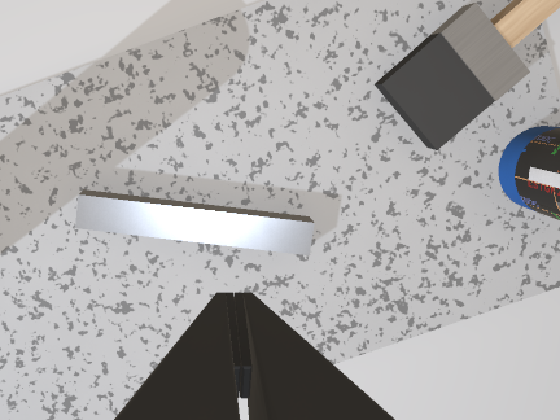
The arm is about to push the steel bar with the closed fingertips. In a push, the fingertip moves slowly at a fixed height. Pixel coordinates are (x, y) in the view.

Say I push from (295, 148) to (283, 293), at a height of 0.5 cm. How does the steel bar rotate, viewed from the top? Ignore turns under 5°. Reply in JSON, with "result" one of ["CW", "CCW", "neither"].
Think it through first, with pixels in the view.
In the view, it goes mostly down.
The center of mass is at (195, 222).
The push's line passes right of the center of mass.
Pushing down, right of the center of mass, turns it clockwise.
Answer: {"result": "CW"}
